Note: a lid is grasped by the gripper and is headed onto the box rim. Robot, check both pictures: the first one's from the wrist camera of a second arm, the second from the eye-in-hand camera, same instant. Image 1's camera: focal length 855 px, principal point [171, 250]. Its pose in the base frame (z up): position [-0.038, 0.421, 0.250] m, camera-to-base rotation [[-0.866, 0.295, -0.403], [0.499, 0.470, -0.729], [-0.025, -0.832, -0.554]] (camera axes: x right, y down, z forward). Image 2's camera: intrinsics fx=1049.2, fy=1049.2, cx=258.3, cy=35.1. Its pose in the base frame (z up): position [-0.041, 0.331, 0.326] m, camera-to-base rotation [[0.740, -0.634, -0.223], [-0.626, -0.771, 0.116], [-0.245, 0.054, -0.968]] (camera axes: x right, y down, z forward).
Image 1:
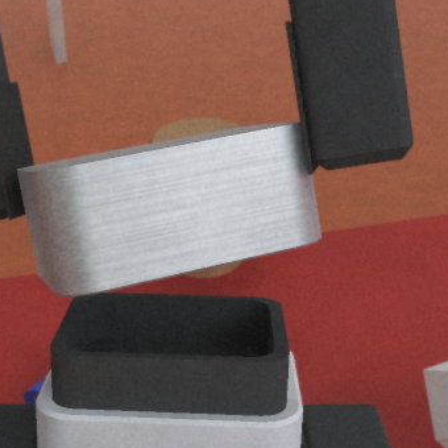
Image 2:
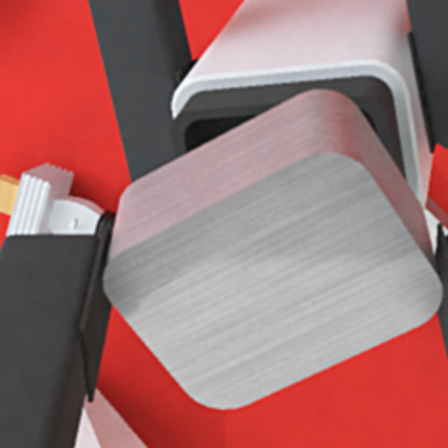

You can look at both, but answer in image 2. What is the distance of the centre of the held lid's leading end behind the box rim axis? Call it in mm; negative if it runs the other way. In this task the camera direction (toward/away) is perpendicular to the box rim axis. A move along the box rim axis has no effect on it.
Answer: 0.0
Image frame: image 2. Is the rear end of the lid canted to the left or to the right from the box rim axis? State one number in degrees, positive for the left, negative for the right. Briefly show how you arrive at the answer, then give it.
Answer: Leading end at [272, 215]
10 mm back along its center line: [272, 256]
If it were straight, that would be at [257, 250]
The difference has a component of 16.6 px to the right
At about 7.22 px/mm, that's 16.6 / 7.22 = 2.3 mm
Its rear end leans asin(2.3 / 10) = 13° that way, so its leading end points to the left
Answer: -13
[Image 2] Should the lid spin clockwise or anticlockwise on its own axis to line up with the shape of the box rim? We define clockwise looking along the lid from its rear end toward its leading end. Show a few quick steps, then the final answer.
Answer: Across its leading end, its midline runs from [161, 271] to [390, 155]
Matched to the box rim, that would run from [142, 236] to [405, 193]
So it's rolled about 20° anticlockwise
Answer: Clockwise
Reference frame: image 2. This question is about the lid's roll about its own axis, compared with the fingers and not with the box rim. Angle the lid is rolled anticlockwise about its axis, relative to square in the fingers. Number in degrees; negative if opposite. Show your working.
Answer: Across its leading end, its midline runs from [161, 271] to [390, 155]
Square in the fingers, that would run from [138, 216] to [406, 213]
So it's rolled about 31° anticlockwise
Answer: +31
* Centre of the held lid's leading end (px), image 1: [173, 256]
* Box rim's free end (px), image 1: [173, 323]
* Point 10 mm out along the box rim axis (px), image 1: [173, 262]
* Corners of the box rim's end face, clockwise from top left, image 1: [76, 291], [280, 297], [291, 363], [45, 354]
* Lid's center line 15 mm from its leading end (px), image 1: [156, 159]
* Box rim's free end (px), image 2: [286, 180]
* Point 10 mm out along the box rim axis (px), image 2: [273, 211]
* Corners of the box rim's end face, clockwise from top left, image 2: [165, 112], [384, 93], [408, 248], [198, 259]
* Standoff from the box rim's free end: 10.9 mm
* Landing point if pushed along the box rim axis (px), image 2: [286, 180]
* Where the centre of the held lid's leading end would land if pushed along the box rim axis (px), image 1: [173, 323]
